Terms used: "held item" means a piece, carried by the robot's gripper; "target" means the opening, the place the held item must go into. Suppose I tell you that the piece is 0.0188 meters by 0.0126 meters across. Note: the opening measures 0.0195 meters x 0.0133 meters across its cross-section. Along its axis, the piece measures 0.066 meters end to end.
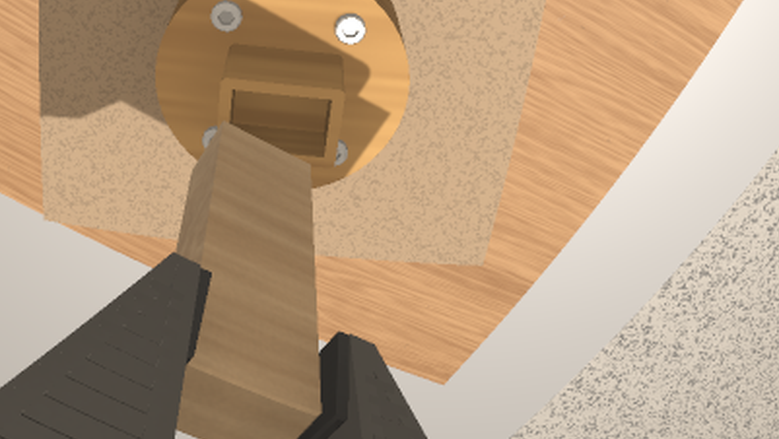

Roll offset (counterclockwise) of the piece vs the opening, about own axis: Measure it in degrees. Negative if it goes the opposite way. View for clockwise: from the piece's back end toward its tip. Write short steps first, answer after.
Across its tip, its midline runs from (209, 145) to (291, 186)
Matched to the opening, that would run from (204, 161) to (297, 170)
So it's rolled about 24° clockwise
Final answer: -24
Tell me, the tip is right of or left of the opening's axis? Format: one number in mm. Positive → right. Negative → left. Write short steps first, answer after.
Tip at (251, 166), opening at (279, 124)
Gap along the axis ≈ 9.1 mm
Pushed straight in, it lands at (254, 142)
Its miss has a component of 22.4 px left
Scale that way ≈ 5.03 px/mm
Offset = 22.4 / 5.03 = 4.5 mm
Final answer: -4.5
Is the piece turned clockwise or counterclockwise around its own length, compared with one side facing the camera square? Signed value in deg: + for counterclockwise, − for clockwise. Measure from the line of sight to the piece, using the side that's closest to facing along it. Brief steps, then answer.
Across its tip, its midline runs from (209, 145) to (291, 186)
Square to the camera, that would run from (204, 162) to (298, 170)
So it's rolled about 25° clockwise
Final answer: -25
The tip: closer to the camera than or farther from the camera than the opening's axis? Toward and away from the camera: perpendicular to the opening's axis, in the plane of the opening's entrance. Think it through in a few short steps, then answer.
Tip at (251, 166), opening at (279, 124)
Gap along the axis ≈ 9.1 mm
Pushed straight in, it lands at (254, 142)
Its miss has a component of 21.0 px farther from the camera
Scale that way ≈ 4.33 px/mm
Offset = 21.0 / 4.33 = 4.8 mm
Final answer: Farther
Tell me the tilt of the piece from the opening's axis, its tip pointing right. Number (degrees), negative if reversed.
-2
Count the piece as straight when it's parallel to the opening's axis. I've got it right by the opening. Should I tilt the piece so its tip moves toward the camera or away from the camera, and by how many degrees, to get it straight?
Tip toward the camera, 2°
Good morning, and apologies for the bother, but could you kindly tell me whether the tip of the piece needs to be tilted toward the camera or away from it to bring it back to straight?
Toward
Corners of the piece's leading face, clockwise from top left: (224, 122), (307, 164), (276, 208), (195, 168)
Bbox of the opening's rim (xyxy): [227, 89, 332, 157]
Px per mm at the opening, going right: 5.1
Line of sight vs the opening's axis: 29°
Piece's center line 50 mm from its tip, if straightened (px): (226, 347)
